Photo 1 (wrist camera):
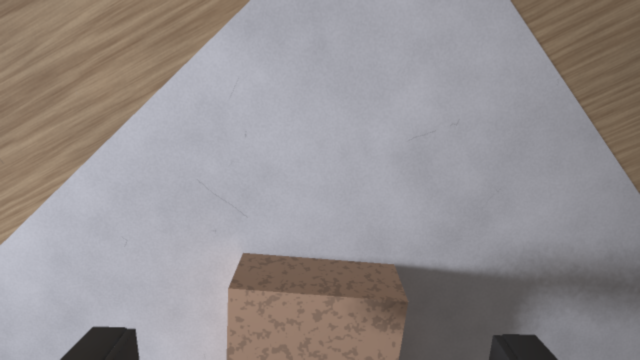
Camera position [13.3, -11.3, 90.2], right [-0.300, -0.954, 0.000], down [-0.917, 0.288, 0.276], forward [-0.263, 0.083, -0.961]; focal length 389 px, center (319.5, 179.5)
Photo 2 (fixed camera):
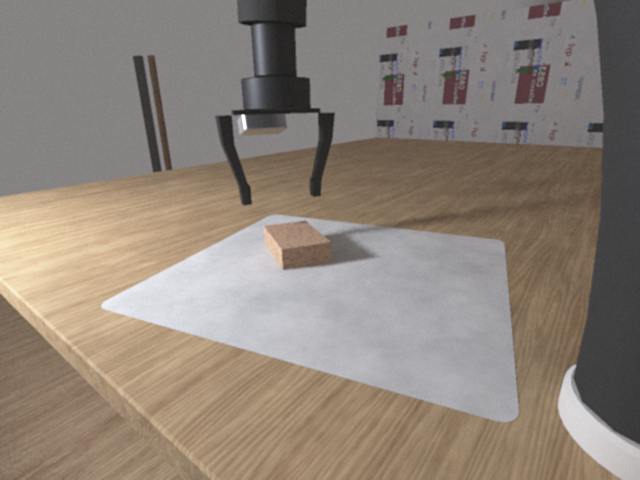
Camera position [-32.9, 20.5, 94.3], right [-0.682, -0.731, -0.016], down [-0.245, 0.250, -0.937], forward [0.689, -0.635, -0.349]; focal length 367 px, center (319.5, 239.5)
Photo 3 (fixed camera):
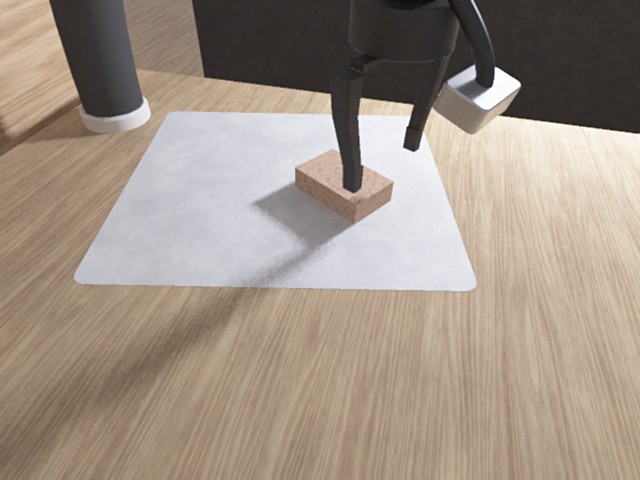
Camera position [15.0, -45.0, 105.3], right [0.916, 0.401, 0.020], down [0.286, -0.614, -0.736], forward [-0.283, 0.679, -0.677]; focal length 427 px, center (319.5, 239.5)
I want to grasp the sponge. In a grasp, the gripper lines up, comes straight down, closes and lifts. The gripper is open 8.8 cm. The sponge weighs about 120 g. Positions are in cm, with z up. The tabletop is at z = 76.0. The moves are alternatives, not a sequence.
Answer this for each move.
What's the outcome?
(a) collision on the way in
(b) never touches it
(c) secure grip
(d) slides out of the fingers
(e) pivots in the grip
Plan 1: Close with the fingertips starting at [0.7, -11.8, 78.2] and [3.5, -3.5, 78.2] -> c
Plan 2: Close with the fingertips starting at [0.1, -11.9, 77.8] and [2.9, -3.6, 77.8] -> c
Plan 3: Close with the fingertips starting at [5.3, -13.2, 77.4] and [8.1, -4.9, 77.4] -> c
